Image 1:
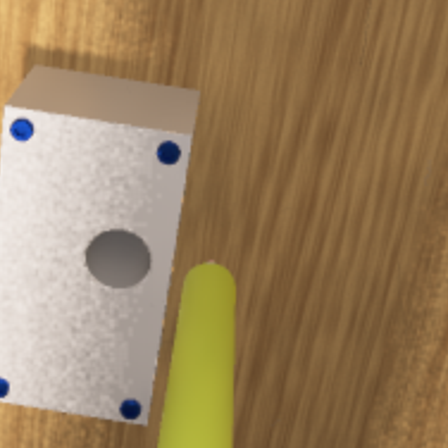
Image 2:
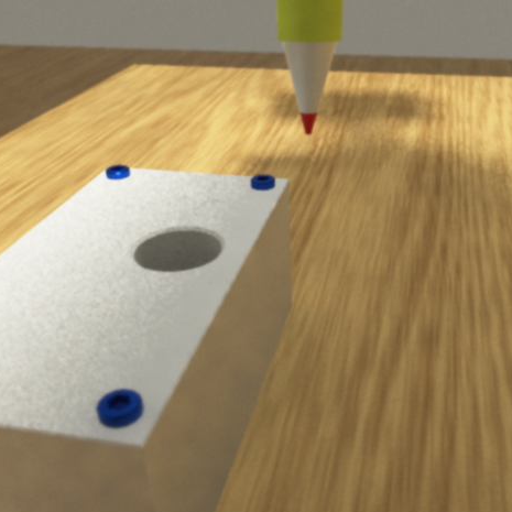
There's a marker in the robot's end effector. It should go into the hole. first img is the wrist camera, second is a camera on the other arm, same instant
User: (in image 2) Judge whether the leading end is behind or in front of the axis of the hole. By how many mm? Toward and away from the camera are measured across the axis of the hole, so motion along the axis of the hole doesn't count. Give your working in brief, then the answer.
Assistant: Image 2: leading end at (308, 134), hole at (177, 247)
Image 1: leading end at (211, 261), hole at (117, 260)
Let g be the gap along the axis, d the offset away from image 2's camera, and s the offset to the right in image 2
s ≈ 27.9 mm
In image 2 it looks 19.5 mm out along the axis: 0.88 g + 0.47 d - 0.06 s = 19.5
In image 1 it looks -6.0 mm out along the axis: 0.47 g - 0.8 d - 0.37 s = -6.0
Solving: g = 20.5 mm, d = 6.6 mm
So: behind, 6.6 mm
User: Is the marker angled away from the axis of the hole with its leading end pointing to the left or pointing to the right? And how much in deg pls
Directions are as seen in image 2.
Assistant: left, 2 degrees
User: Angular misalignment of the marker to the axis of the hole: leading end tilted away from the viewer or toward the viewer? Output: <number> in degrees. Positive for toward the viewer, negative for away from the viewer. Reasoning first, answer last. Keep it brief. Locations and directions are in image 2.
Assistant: Leading end at (308, 134)
20 mm back along its center line: (309, 26)
If it were straight, that would be at (308, 28)
The difference has a component of 2.8 px away from the viewer
At about 1.15 px/mm, that's 2.8 / 1.15 = 2.4 mm
Its tail end leans asin(2.4 / 20) = 7° that way, so its leading end points toward the viewer
So: 7
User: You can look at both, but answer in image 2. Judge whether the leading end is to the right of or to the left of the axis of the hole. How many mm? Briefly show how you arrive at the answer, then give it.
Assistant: Leading end at (308, 134), hole at (177, 247)
Gap along the axis ≈ 20.4 mm
Pushed straight in, it lands at (308, 225)
Its miss has a component of 131.9 px to the right
Scale that way ≈ 4.72 px/mm
Offset = 131.9 / 4.72 = 27.9 mm
So: right, 27.9 mm
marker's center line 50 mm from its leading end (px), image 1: (204, 346)
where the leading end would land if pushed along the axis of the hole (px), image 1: (214, 227)
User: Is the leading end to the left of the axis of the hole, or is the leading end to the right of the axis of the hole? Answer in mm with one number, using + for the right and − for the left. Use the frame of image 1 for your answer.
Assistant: 24.2
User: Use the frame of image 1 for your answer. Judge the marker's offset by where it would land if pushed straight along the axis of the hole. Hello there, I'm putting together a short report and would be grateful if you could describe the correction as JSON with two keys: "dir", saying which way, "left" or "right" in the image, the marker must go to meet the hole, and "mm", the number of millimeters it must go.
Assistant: {"dir": "left", "mm": 24.2}
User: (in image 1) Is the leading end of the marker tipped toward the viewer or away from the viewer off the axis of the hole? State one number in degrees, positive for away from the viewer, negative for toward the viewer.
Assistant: 7
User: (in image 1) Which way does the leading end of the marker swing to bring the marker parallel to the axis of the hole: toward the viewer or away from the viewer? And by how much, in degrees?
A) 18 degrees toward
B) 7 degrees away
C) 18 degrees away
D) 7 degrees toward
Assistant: D
